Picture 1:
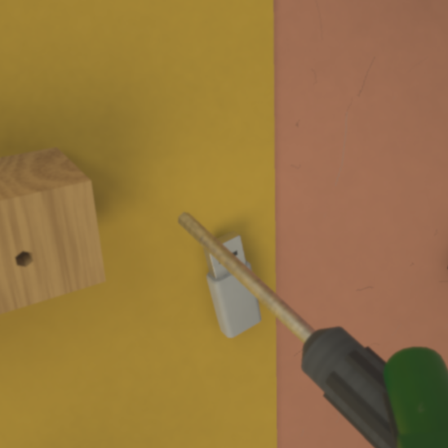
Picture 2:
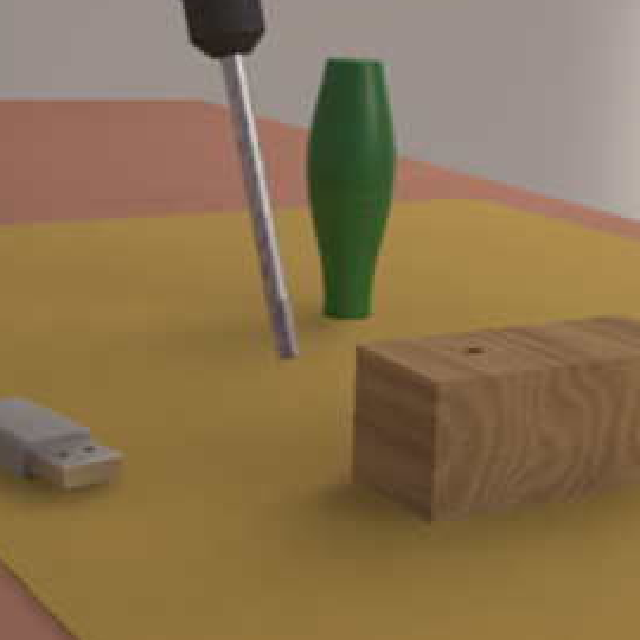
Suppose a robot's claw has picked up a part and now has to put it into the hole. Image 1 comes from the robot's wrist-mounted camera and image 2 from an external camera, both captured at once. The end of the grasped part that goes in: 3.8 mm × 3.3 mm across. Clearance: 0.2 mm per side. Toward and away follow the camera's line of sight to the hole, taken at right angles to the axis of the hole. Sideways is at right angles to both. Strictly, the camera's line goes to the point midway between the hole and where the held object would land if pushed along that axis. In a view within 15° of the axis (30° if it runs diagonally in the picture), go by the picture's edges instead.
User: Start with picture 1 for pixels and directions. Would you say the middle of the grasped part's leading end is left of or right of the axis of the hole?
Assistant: Right
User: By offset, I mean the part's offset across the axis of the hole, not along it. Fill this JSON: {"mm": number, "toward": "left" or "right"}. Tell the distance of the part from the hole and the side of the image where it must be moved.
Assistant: {"mm": 34.2, "toward": "left"}
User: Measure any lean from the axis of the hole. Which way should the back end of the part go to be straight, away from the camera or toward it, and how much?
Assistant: Toward the camera, 13.7 degrees.
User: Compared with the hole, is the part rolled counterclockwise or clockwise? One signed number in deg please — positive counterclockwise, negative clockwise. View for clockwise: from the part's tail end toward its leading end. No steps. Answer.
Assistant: 0.1
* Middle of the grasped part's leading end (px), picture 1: (183, 217)
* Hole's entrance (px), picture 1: (24, 259)
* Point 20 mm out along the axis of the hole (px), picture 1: (51, 301)
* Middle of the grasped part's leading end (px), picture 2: (288, 358)
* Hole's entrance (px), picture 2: (473, 350)
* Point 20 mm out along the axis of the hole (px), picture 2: (479, 241)
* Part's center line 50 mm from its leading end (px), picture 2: (231, 53)
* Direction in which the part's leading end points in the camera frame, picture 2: [0.16, 0.97, 0.19]
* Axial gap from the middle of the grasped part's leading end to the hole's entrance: 2.9 mm
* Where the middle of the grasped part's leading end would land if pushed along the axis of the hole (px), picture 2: (288, 375)
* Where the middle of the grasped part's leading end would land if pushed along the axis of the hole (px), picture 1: (177, 212)
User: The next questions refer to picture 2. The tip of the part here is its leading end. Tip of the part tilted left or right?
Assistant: Right
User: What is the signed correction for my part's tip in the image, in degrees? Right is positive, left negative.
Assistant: -11.9°
